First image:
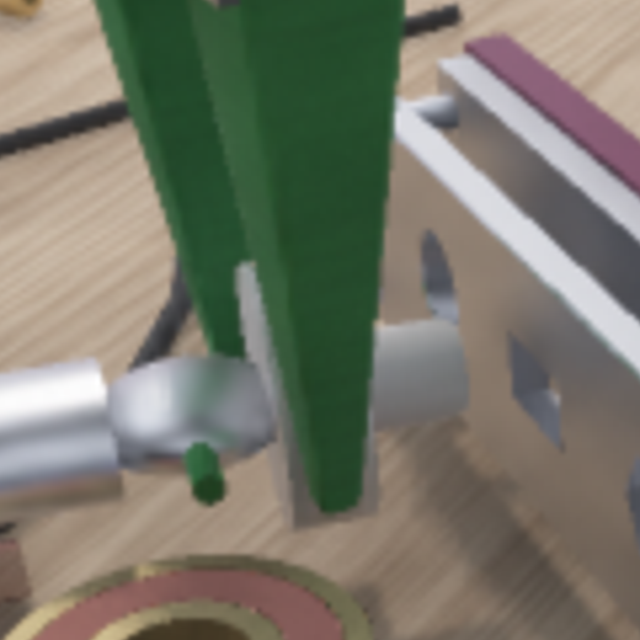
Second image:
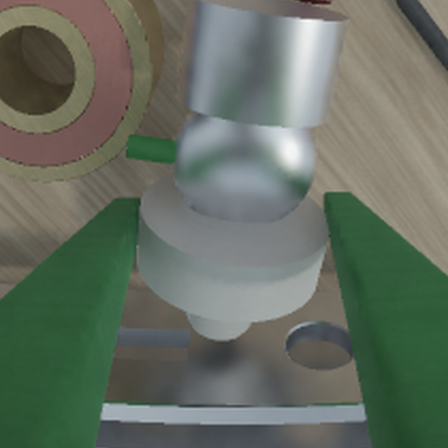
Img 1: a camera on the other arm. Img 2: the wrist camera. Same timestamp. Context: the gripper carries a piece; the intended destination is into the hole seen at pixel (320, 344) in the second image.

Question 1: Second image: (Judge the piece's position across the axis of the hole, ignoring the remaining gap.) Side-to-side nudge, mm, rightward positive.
20.8 mm

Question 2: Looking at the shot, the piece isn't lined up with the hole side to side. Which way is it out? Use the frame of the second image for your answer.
Left

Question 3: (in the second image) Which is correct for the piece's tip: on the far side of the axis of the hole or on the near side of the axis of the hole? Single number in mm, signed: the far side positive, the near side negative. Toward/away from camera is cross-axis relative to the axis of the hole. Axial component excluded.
+0.3

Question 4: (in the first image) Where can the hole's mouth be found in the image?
(437, 284)

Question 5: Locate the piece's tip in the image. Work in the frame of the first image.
(459, 365)

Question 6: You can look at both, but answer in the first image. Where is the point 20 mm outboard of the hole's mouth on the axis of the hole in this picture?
(300, 317)

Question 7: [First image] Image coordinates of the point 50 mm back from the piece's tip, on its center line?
(78, 434)

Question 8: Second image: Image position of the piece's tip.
(218, 321)

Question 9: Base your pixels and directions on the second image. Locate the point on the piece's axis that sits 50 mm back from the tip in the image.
(256, 83)

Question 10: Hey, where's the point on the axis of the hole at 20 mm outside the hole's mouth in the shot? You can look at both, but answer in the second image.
(328, 264)

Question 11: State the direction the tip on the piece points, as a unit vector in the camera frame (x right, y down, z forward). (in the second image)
[-0.15, 0.91, 0.38]

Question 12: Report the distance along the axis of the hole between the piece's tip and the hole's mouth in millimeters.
4.9 mm

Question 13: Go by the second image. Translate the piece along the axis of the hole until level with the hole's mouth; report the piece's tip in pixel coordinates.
(218, 339)

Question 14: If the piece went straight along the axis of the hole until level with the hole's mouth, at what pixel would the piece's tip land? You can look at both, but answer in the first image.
(493, 357)

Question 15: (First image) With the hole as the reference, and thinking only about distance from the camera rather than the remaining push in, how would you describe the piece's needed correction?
Further from the camera

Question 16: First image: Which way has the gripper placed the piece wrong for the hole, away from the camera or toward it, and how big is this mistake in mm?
Toward the camera, 17.6 mm.

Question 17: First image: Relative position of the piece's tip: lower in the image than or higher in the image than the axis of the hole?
Lower

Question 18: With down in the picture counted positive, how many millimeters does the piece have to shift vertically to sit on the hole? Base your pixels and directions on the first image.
-11.0 mm

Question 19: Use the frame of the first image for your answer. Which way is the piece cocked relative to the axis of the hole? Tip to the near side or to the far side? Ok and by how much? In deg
Near side, 7°
